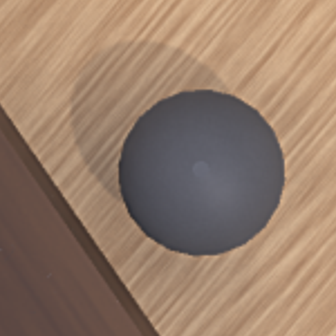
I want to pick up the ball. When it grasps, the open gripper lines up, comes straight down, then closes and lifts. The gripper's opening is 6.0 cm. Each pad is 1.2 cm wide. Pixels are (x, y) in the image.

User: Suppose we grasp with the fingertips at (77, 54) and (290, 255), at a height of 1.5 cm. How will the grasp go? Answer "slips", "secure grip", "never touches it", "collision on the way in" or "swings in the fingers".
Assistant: secure grip
